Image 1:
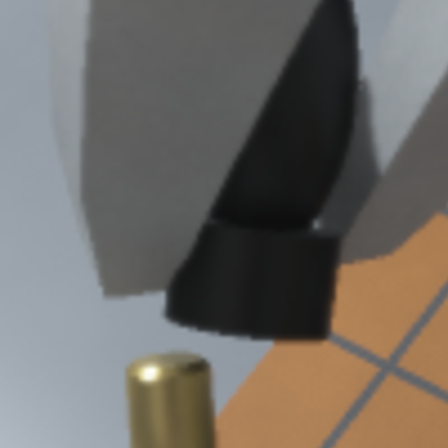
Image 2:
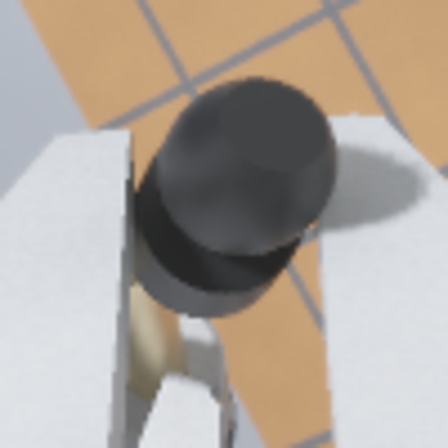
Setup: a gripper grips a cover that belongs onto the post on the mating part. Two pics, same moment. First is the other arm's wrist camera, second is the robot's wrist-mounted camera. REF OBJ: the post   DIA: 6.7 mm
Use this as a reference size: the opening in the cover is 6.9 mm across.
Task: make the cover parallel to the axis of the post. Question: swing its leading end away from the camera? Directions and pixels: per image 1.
yes
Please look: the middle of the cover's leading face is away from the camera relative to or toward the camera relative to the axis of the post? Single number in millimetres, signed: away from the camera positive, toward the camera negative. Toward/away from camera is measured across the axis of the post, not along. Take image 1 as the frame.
2.6
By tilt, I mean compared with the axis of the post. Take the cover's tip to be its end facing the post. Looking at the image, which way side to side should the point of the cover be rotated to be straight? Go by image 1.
Right
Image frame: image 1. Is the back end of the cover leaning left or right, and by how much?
Right, 11°
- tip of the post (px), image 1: [167, 359]
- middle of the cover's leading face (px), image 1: [246, 329]
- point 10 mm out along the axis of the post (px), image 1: [157, 230]
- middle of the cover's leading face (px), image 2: [204, 236]
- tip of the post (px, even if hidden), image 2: [120, 243]
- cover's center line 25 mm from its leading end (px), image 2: [264, 139]
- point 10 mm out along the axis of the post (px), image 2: [110, 207]
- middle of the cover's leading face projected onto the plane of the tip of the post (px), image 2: [205, 241]
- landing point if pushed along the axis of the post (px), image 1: [247, 347]
